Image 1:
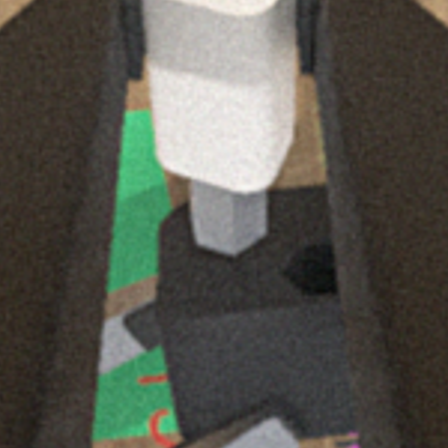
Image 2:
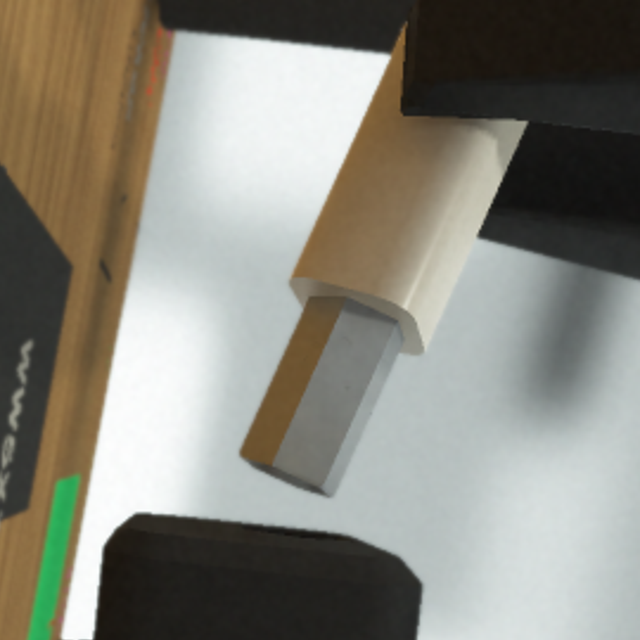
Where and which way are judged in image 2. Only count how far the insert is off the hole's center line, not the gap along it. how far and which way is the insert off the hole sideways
2 mm left
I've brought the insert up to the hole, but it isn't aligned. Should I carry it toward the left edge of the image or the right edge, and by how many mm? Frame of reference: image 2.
The right edge, 2 mm
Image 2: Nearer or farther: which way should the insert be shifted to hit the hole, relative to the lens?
Farther
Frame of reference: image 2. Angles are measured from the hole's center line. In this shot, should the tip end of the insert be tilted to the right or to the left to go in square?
It should be tilted to the right.
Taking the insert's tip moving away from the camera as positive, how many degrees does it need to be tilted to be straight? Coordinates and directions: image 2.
7.1°
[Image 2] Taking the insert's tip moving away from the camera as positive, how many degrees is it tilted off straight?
-7.1°
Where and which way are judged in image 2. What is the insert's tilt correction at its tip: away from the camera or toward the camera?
The tip needs 7.1° away from the camera.
